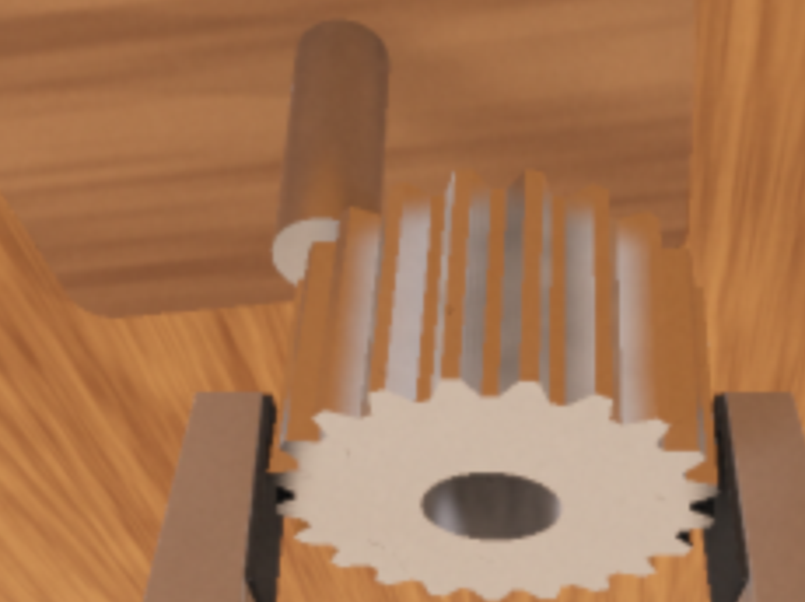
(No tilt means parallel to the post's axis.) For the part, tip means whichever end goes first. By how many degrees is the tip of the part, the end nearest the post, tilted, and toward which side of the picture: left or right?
3° to the right

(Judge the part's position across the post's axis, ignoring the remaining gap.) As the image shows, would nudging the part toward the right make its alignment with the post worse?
Yes

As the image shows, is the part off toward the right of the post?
Yes

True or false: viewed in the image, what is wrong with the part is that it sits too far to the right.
True

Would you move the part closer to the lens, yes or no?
No

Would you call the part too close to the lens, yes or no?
Yes

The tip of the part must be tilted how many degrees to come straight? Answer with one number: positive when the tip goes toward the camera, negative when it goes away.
-2°
